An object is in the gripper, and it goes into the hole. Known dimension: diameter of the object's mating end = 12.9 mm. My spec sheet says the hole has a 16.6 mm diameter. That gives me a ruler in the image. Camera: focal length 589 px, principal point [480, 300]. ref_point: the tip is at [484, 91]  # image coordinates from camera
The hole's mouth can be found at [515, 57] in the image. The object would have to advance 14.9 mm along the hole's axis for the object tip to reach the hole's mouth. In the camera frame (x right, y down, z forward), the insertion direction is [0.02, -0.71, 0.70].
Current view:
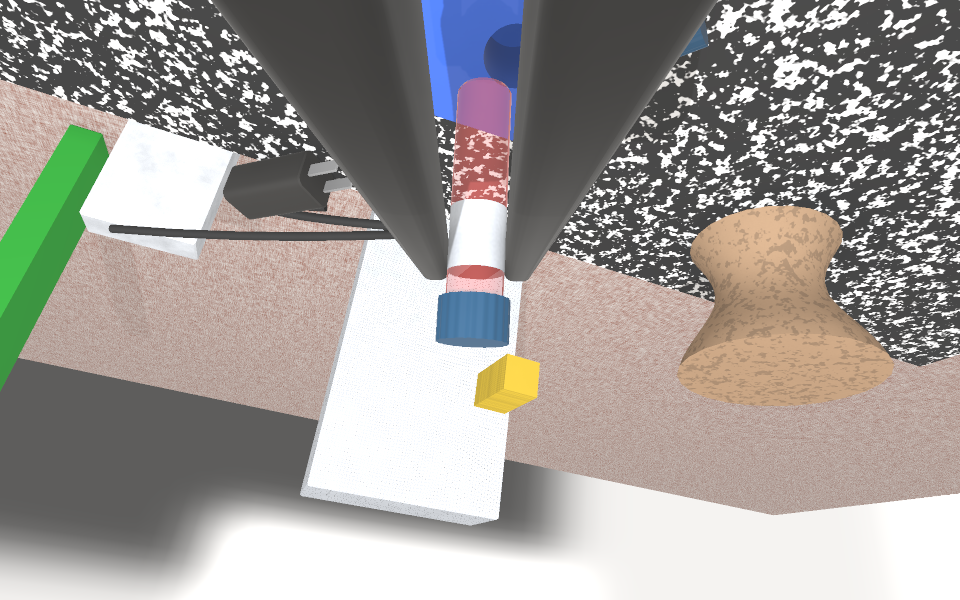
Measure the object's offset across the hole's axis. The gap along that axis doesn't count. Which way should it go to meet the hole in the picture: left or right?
Right

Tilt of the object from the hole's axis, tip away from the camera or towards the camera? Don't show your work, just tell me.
Towards

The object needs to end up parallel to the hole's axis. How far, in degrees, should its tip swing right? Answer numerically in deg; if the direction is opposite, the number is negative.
-3

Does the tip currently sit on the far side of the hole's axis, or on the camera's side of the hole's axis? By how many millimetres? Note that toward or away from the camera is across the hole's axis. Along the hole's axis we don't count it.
Far side, 1.7 mm

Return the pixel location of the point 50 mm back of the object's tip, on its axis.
[474, 294]

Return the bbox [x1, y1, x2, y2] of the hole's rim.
[483, 23, 548, 88]

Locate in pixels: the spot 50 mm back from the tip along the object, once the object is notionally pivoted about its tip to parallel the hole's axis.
[480, 218]

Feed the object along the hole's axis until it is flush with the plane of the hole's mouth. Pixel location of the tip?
[485, 64]

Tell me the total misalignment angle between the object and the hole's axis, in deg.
33 degrees
